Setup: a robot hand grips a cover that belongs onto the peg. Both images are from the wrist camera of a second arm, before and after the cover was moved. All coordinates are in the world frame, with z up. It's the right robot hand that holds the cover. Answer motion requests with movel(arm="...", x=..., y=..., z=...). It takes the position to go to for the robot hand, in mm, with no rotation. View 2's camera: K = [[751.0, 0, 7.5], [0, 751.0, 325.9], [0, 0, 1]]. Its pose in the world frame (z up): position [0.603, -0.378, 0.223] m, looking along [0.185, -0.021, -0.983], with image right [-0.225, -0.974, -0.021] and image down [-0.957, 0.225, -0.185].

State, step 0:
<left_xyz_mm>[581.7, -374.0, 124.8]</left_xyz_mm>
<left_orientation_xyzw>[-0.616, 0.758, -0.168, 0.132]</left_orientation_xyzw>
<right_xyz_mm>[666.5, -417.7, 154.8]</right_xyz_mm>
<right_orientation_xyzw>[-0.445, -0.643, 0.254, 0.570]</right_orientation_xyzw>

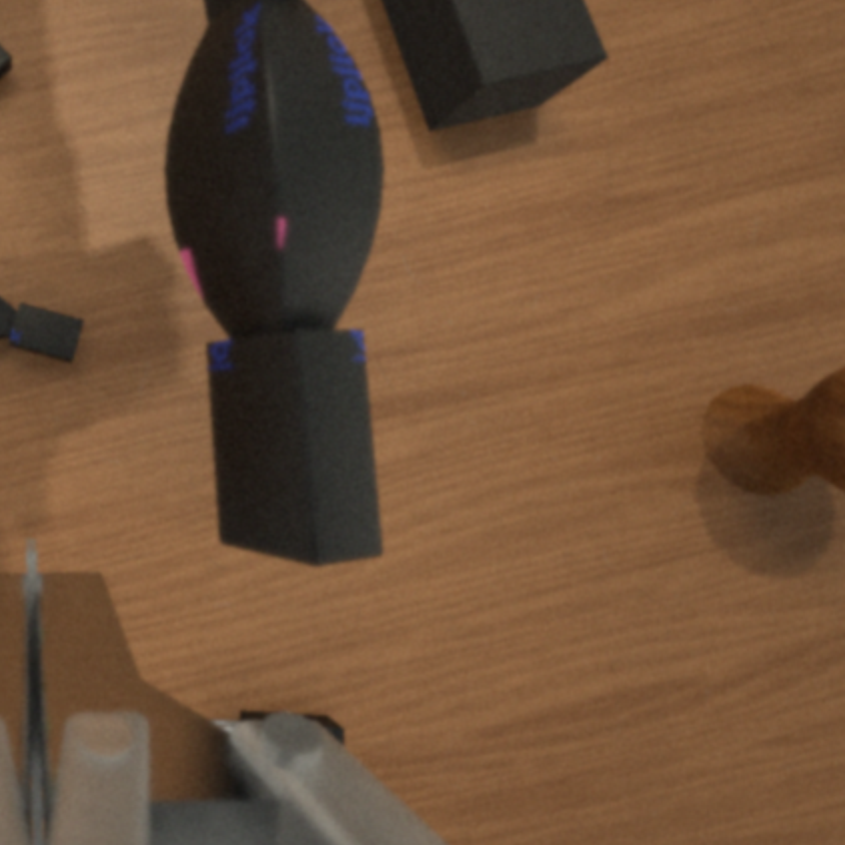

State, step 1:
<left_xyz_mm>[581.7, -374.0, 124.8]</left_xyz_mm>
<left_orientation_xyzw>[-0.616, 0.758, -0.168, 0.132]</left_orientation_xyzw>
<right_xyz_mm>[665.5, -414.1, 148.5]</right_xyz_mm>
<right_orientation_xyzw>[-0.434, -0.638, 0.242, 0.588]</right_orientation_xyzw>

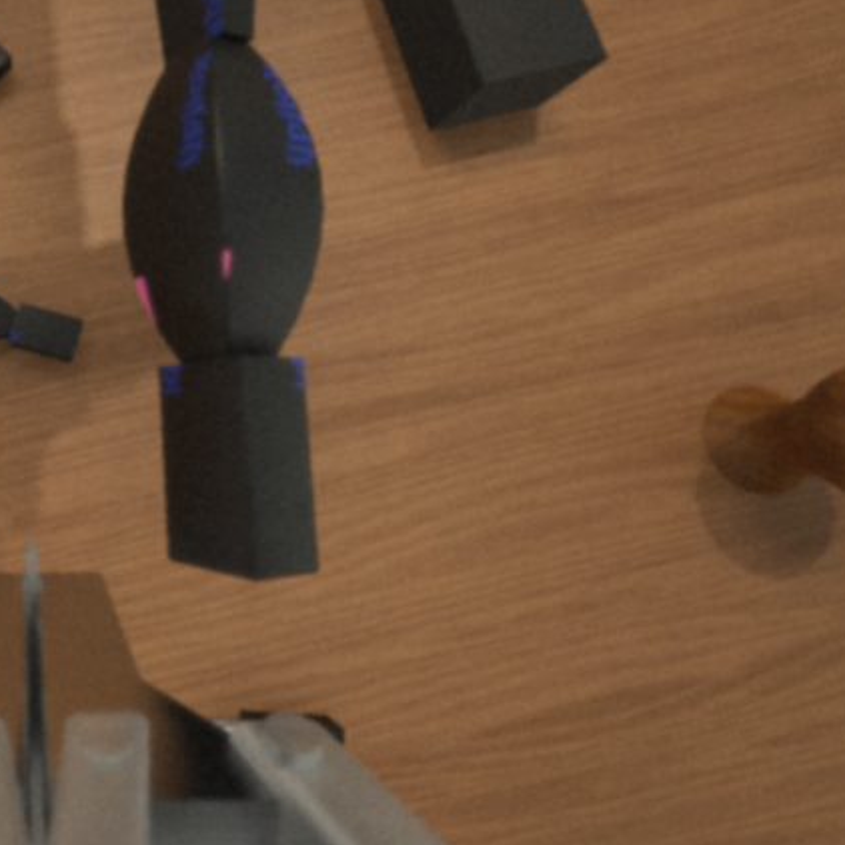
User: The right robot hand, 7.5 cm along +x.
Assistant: movel(arm="right", x=740.5, y=-414.1, z=148.5)

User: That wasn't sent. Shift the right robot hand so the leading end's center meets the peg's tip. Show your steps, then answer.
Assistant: Now at [665.5, -414.1, 148.5]
Move by [5.3, 20.4, -15.7]
x: 665.5 + 5.3 = 670.8
y: -414.1 + 20.4 = -393.7
z: 148.5 - 15.7 = 132.8
=> movel(arm="right", x=670.8, y=-393.7, z=132.8)

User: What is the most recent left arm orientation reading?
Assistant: [-0.616, 0.758, -0.168, 0.132]

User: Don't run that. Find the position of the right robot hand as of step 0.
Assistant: [666.5, -417.7, 154.8]
